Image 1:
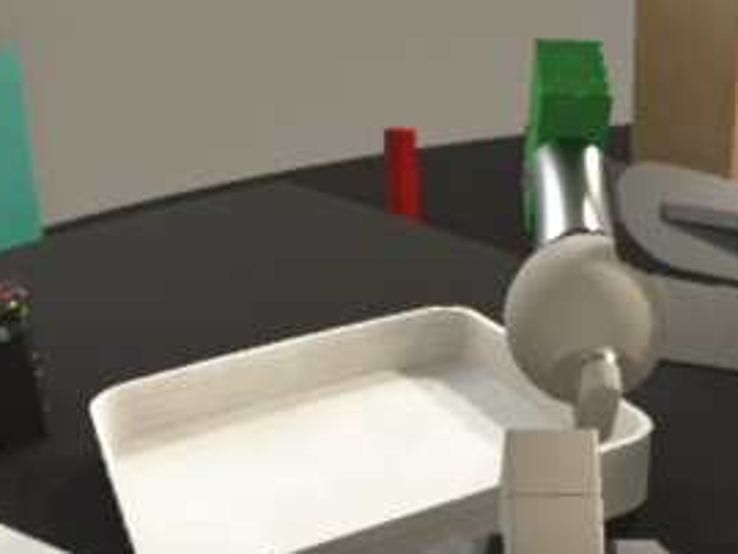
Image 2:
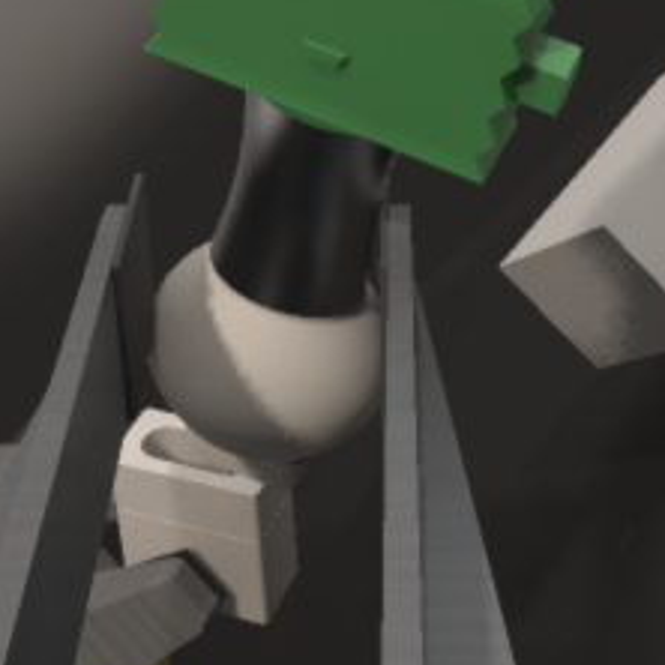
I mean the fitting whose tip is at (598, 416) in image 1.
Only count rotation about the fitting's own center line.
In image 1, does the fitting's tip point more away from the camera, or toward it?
Toward
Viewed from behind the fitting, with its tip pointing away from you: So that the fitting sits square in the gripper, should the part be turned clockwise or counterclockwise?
Counterclockwise
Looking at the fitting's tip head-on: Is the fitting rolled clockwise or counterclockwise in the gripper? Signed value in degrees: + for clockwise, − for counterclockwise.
-20
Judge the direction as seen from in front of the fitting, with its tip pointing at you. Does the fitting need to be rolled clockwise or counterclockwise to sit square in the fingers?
Clockwise
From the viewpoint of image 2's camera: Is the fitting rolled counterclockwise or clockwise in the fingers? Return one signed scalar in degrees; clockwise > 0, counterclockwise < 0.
20
